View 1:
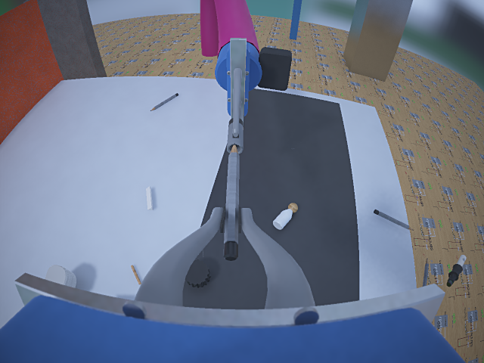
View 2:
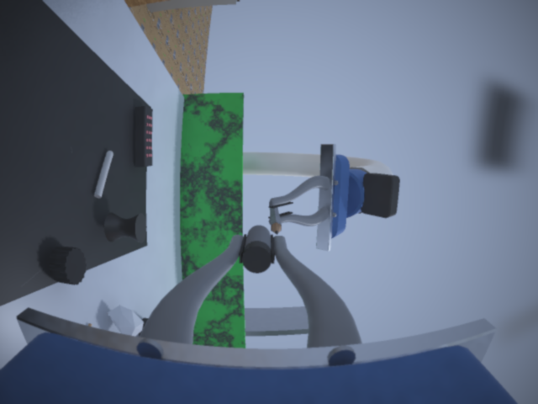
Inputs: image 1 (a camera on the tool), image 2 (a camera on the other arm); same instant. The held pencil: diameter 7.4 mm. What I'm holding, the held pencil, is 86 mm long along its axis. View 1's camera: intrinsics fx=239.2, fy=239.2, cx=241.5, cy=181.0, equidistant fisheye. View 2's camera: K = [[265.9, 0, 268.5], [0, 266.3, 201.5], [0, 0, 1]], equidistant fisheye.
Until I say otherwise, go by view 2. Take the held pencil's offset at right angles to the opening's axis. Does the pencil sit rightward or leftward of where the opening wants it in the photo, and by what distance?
Rightward, 10 mm
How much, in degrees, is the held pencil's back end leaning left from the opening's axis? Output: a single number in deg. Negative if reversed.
0
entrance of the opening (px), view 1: [234, 149]
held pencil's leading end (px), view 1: [234, 143]
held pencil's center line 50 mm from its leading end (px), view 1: [232, 200]
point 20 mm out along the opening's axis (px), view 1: [234, 168]
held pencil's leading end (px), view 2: [276, 234]
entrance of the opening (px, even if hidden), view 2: [258, 236]
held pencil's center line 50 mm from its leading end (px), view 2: [274, 214]
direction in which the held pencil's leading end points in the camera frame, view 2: [0.01, 0.17, -0.98]
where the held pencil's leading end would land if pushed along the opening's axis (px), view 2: [277, 236]
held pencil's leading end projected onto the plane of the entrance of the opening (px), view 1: [234, 139]
